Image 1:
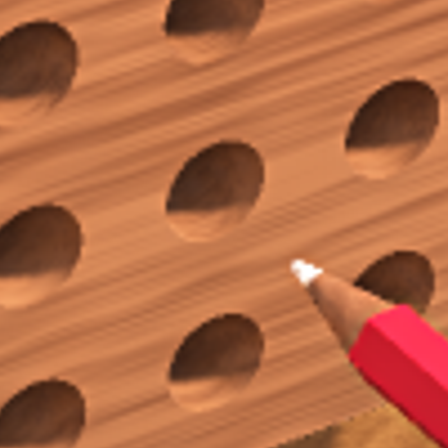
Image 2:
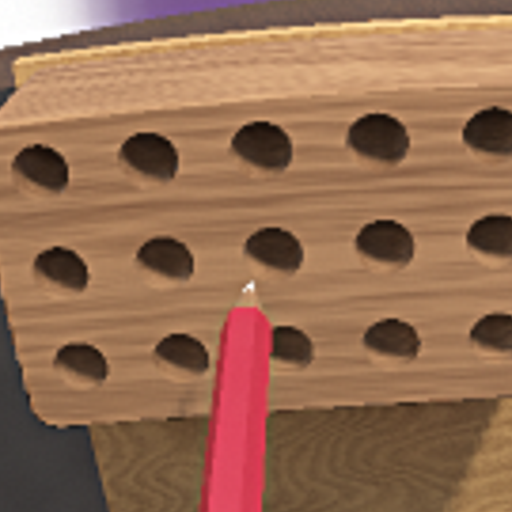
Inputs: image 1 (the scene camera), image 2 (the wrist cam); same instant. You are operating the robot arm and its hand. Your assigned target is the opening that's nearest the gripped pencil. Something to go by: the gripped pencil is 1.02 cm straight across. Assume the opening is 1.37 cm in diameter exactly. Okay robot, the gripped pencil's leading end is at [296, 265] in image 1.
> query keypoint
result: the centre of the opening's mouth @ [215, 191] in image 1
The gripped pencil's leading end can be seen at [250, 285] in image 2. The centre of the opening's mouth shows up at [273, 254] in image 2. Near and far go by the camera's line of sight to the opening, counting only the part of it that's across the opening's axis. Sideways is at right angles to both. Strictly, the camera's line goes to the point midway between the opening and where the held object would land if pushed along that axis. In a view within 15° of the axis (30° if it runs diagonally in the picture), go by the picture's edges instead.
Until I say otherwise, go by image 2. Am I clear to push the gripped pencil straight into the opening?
No. Swing the gripped pencil's tail end 3.3° left, pivoting on its leading end. Shift the gripped pencil 3.3 mm right and 2.2 mm farther from the camera. Then guide it straight in.
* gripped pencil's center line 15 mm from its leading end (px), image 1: [373, 333]
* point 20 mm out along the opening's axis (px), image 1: [307, 274]
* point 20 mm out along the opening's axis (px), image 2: [265, 294]
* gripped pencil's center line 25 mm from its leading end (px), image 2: [244, 348]
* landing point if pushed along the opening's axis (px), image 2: [260, 243]
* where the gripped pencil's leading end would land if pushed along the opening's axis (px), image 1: [197, 175]
